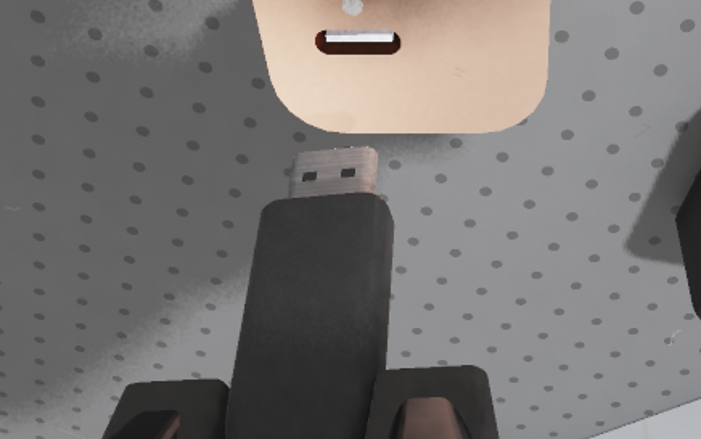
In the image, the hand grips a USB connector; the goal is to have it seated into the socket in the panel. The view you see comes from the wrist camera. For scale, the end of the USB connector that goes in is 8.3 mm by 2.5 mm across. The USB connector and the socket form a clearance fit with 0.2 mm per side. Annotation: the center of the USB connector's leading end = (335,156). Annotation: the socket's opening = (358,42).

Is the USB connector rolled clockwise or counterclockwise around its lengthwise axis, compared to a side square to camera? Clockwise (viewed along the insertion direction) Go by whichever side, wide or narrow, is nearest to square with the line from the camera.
Counterclockwise
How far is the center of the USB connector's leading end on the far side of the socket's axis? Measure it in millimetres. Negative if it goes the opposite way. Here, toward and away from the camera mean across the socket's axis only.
6.4
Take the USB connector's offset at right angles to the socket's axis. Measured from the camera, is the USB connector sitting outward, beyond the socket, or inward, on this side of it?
Outward
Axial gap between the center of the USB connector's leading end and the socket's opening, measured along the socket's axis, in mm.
10.2 mm
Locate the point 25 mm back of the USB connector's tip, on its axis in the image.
(307,398)
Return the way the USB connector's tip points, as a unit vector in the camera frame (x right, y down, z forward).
[-0.01, -0.81, 0.58]
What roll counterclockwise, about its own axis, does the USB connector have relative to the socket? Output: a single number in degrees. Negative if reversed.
6.1
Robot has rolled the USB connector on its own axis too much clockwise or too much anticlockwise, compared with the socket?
anticlockwise
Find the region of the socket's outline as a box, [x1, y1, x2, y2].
[314, 29, 401, 55]
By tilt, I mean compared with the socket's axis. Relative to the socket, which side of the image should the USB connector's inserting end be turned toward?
Right
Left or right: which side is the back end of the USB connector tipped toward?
Right
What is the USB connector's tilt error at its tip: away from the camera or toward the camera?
The tip is off by 9.5° toward the camera.
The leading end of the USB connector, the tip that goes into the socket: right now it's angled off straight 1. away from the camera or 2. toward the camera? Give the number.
2
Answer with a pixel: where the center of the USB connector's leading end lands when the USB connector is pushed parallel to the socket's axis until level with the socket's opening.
(350,94)
